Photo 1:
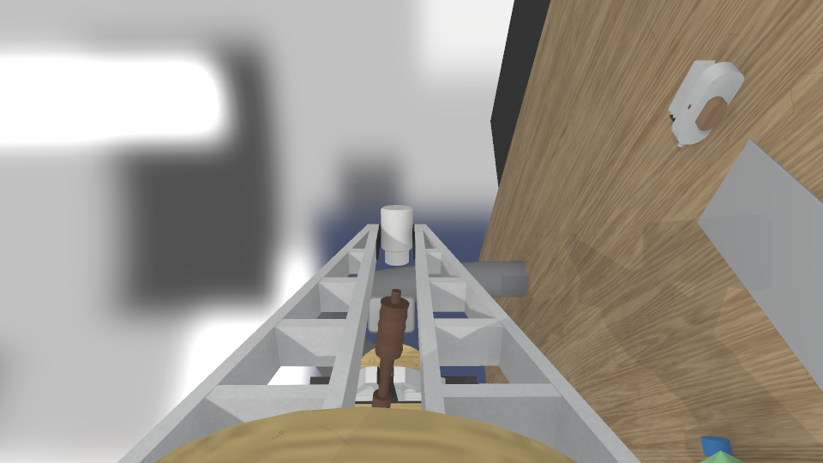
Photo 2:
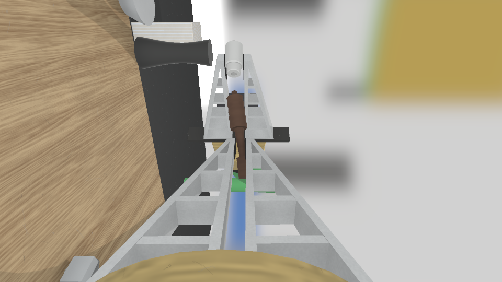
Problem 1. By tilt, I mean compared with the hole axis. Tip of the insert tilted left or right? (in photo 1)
Right
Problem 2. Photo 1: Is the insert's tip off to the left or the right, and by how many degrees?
The right, 7°
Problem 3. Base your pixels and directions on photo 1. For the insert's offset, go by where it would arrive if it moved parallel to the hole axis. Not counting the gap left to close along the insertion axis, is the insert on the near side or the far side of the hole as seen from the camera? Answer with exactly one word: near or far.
near
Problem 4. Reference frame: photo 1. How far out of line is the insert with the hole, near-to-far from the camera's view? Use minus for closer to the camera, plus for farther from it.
-8.0 mm
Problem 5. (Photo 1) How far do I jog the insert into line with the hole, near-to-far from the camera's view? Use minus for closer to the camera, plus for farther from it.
+8.0 mm
